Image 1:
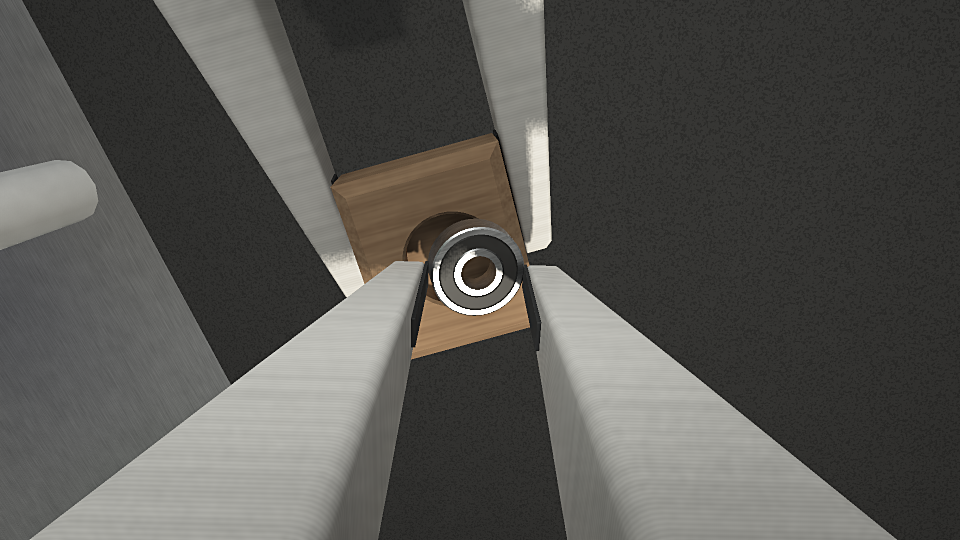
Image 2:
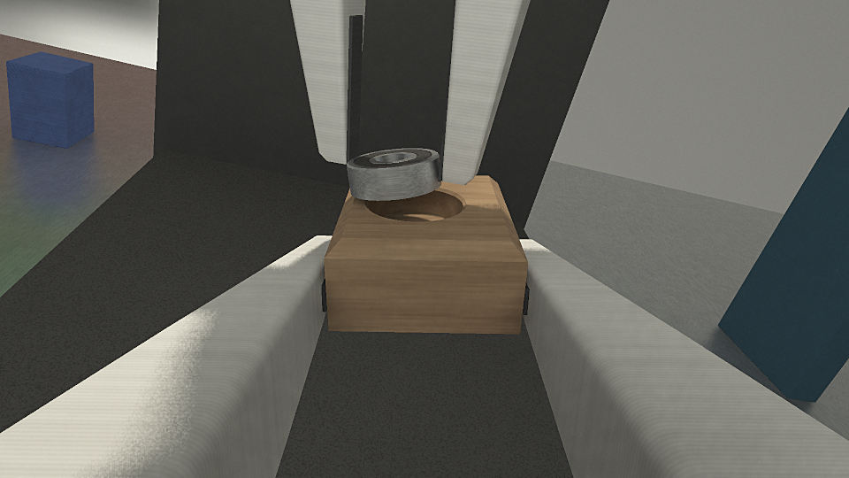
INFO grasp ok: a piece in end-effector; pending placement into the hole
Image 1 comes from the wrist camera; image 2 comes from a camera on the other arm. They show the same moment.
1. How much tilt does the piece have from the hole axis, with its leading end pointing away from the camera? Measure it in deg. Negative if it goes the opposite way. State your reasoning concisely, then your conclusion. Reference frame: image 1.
Leading end at (472, 262)
10 mm back along its center line: (483, 282)
If it were straight, that would be at (476, 280)
The difference has a component of 3.3 px further from the camera
At about 5.51 px/mm, that's 3.3 / 5.51 = 0.6 mm
Its rear end leans asin(0.6 / 10) = 3° that way, so its leading end points nearer to the camera
=> -3
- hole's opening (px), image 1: (452, 260)
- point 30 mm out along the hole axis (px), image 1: (457, 322)
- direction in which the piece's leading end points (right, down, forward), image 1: [-0.20, -0.35, 0.91]
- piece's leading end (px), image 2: (396, 187)
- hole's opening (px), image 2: (415, 201)
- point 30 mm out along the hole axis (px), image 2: (418, 29)
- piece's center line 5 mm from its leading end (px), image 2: (393, 160)
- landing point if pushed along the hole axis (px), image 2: (396, 200)
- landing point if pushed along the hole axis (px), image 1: (472, 258)
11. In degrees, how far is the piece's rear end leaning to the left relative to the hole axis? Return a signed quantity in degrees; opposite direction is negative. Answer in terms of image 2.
6
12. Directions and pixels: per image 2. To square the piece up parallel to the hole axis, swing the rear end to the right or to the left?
right
